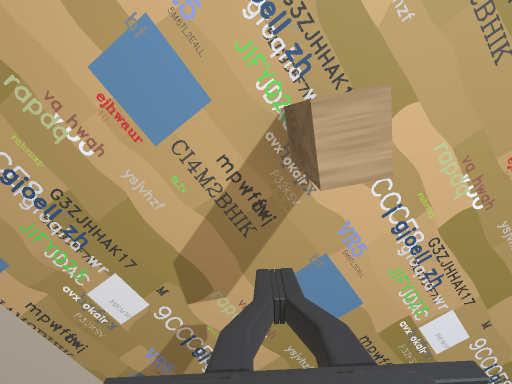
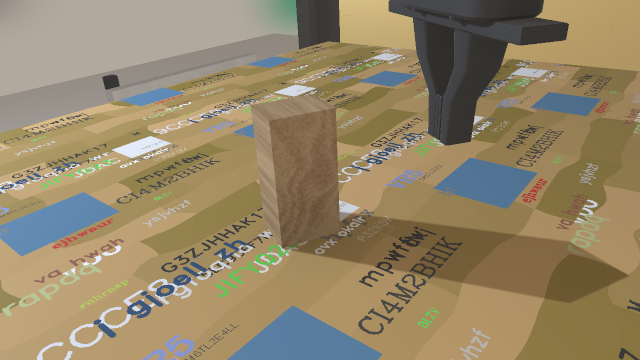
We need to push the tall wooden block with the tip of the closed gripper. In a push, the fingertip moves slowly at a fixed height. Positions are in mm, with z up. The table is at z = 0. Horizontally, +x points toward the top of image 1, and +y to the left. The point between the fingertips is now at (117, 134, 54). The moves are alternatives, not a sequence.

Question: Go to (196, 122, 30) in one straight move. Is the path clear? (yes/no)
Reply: no

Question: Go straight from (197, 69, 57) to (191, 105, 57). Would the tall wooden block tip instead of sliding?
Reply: Yes.

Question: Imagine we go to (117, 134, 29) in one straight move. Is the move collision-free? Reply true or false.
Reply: true
